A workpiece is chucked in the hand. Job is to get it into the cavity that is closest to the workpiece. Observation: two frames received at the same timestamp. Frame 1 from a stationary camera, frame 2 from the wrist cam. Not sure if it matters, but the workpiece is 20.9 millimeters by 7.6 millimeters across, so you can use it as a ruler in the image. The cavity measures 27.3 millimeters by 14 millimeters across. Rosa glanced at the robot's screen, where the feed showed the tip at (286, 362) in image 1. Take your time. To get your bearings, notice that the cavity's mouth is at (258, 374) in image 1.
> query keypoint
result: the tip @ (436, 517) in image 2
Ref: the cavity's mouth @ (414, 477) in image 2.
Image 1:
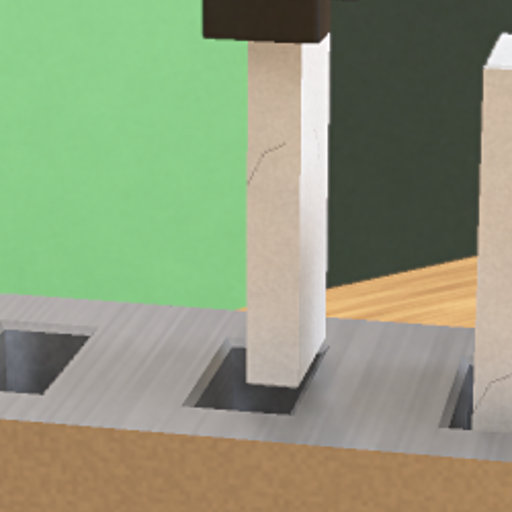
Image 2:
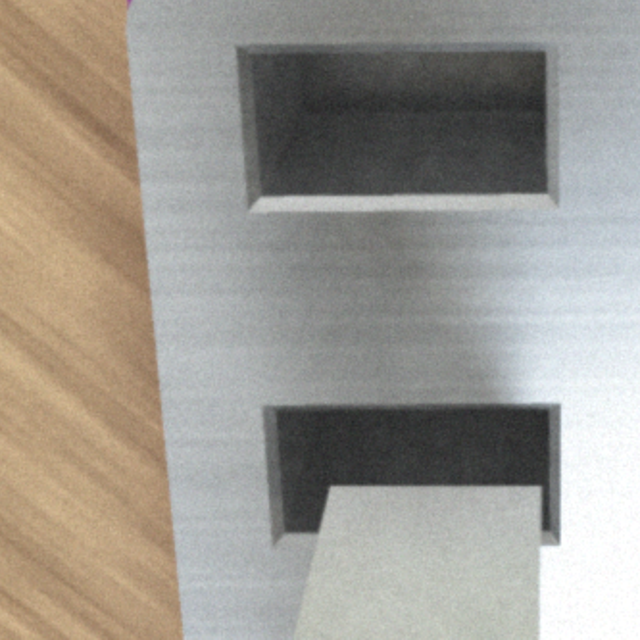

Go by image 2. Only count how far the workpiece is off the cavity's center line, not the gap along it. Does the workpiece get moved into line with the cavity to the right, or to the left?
left
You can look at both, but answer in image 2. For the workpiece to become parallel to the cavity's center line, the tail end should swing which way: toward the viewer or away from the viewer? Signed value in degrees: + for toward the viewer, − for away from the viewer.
0
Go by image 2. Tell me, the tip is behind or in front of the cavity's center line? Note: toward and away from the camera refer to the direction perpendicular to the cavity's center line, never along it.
Behind
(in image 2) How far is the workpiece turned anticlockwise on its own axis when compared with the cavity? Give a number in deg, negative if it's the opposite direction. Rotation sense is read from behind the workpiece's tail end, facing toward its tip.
-1
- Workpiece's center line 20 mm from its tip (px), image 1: (288, 233)
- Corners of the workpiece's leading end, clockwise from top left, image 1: (278, 337), (321, 341), (295, 388), (250, 384)
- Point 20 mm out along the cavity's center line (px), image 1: (259, 245)
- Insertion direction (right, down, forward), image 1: [-0.01, 0.97, 0.26]
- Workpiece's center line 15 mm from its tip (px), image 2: (426, 602)
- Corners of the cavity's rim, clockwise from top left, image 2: (274, 415), (549, 413), (550, 537), (282, 539)
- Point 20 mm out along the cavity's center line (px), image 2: (397, 589)
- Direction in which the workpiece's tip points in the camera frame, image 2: [0.00, -0.32, 0.95]
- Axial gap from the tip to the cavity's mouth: 1.4 mm
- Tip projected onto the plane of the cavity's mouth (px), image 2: (437, 510)
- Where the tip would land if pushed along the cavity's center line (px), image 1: (286, 371)
